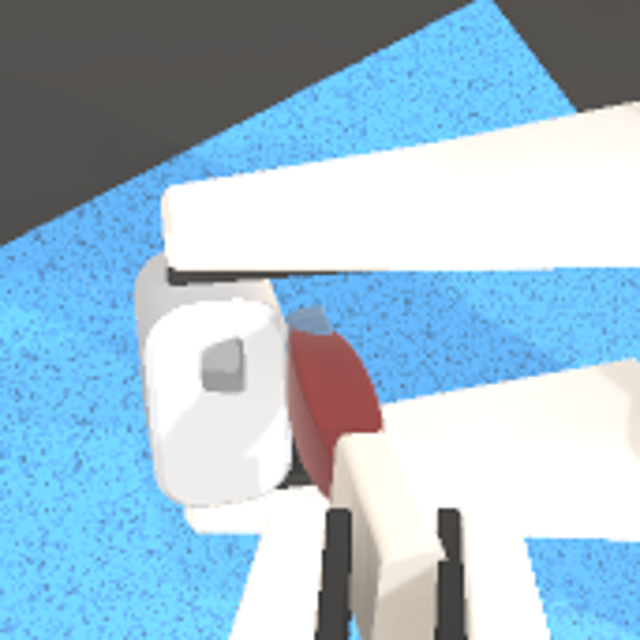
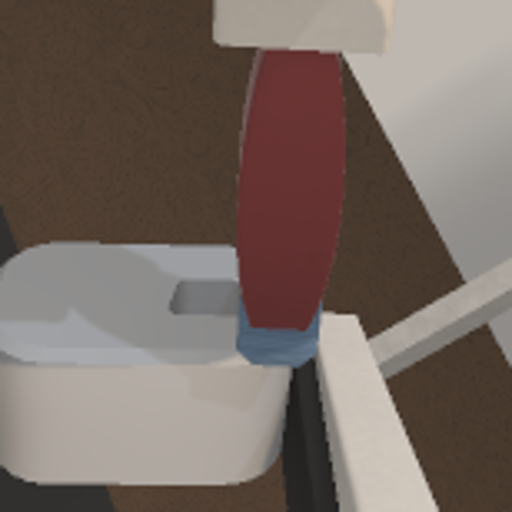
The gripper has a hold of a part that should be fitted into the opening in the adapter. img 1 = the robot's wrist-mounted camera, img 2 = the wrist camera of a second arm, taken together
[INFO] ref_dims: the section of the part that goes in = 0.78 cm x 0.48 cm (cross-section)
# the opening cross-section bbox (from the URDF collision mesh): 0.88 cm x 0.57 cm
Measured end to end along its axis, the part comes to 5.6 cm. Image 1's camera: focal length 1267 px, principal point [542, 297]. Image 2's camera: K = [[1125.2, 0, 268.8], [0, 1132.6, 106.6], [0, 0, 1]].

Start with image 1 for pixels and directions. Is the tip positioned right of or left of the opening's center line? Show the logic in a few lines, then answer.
Tip at [300, 323], opening at [222, 367]
Gap along the axis ≈ 1.5 mm
Pushed straight in, it lands at [298, 318]
Its miss has a component of 87.3 px right
Scale that way ≈ 7.7 px/mm
Offset = 87.3 / 7.7 = 11.3 mm
Answer: right
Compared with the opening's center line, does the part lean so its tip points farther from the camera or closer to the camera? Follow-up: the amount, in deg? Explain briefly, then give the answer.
If it were straight, the part would be seen about 31° from end-on
It's seen about 32° from end-on
Its rear end leans 32 - 31 = 1° farther from the camera, so its tip points closer to the camera
Answer: closer, 1°
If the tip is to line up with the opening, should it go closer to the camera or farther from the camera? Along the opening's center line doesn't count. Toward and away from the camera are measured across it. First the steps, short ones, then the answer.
Image 1: tip at [300, 323], opening at [222, 367]
Image 2: tip at [275, 355], opening at [209, 296]
Let g be the gap along the axis, d the offset away from image 1's camera, and s the offset to the right in image 1
s ≈ 11.3 mm
In image 1 it looks -2.9 mm out along the axis: 0.52 g + 0.85 d - 0.05 s = -2.9
In image 2 it looks -5.2 mm out along the axis: 0.76 g - 0.2 d - 0.62 s = -5.2
Solving: g = 1.4 mm, d = -3.6 mm
Answer: farther
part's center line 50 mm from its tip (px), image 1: [393, 574]
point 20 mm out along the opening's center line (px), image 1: [245, 452]
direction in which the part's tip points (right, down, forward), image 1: [-0.34, -0.48, 0.81]
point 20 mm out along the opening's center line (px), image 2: [221, 138]
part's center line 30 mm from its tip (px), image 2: [296, 90]
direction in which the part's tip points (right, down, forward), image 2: [-0.06, 0.86, 0.51]
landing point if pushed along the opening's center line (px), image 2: [274, 366]
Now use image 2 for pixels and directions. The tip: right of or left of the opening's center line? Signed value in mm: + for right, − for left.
7.3
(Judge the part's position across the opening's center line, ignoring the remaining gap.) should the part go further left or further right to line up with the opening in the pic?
further left
